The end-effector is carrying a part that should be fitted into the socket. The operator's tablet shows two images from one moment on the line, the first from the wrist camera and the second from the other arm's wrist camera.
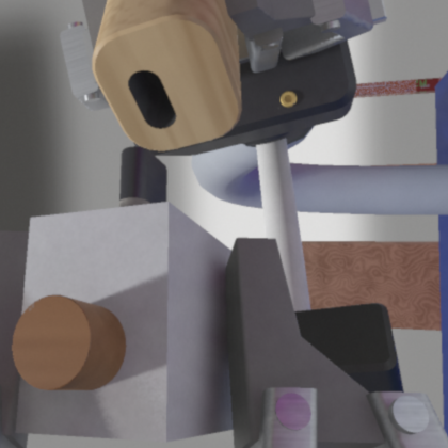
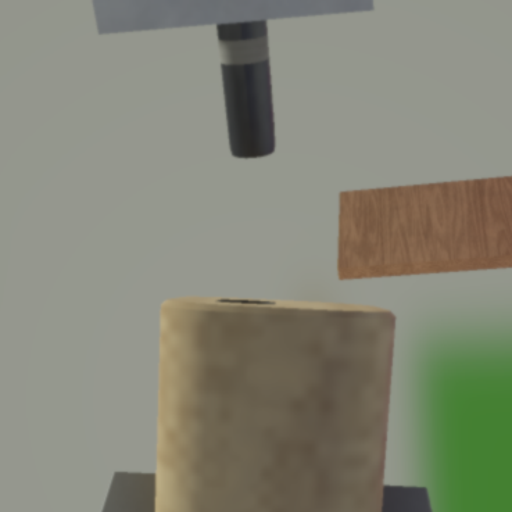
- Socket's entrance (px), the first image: [152, 100]
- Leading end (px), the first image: [145, 159]
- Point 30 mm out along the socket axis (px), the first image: [139, 213]
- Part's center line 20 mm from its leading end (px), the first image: [142, 272]
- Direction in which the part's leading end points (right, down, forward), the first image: [0.02, -0.95, 0.31]
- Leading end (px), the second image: [253, 142]
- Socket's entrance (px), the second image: [246, 301]
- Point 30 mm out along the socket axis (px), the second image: [258, 19]
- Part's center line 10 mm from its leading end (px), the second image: [244, 42]
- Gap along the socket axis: 17.4 mm
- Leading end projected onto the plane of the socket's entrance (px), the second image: [246, 301]
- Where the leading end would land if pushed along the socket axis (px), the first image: [152, 100]

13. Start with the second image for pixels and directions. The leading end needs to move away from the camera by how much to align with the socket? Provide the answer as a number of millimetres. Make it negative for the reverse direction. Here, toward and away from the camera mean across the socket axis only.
-0.2

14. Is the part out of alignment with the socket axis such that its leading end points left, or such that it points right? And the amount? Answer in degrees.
8° right

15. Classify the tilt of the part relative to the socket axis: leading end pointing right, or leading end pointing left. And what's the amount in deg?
8° right

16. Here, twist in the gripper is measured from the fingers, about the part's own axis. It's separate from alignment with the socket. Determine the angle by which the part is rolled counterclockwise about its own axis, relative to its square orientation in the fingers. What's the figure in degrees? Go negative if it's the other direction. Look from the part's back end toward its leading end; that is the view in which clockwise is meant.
25

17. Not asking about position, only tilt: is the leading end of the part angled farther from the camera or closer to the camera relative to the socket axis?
Farther

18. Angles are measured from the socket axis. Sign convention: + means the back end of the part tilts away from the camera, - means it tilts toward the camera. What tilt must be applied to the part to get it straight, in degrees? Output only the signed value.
+25

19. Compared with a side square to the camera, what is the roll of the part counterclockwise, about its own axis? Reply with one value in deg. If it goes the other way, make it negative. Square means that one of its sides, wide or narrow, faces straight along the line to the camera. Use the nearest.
-2

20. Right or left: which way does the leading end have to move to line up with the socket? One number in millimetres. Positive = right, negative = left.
0.0

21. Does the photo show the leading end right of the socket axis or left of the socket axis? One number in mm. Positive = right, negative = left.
0.0
